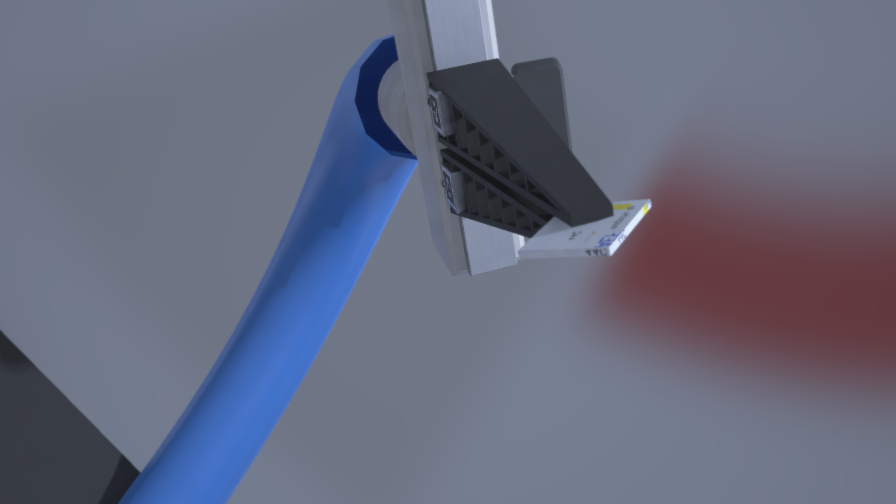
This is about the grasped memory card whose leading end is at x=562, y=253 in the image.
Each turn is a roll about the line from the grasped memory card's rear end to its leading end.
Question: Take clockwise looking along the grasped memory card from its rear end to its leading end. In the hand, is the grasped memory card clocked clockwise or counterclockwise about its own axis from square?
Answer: clockwise
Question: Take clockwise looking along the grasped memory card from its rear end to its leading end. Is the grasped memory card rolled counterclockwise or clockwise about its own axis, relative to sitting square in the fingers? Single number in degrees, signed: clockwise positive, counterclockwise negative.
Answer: +6
